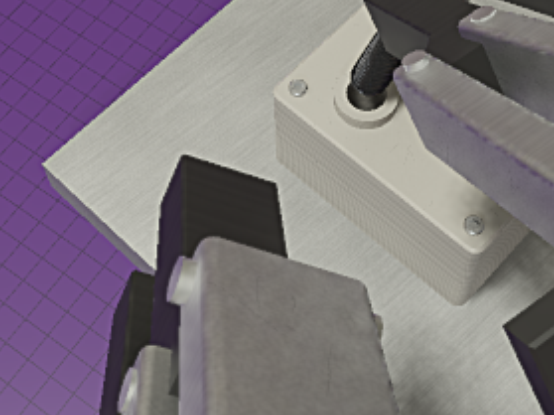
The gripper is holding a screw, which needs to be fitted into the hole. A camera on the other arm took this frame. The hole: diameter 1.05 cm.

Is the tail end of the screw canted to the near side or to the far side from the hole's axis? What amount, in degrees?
3° to the near side
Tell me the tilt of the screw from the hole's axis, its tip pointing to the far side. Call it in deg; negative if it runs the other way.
+3
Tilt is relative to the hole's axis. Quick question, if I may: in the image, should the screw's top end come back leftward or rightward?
It should come back 15° leftward.
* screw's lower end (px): [368, 79]
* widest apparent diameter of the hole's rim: 41 px
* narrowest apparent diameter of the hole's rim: 35 px
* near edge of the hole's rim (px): [364, 110]
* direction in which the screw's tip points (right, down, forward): [-0.22, 0.45, 0.86]
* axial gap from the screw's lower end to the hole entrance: 6.8 mm
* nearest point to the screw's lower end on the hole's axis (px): [367, 79]
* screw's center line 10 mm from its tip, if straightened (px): [370, 57]
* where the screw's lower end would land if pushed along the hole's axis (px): [366, 93]
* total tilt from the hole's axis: 16°
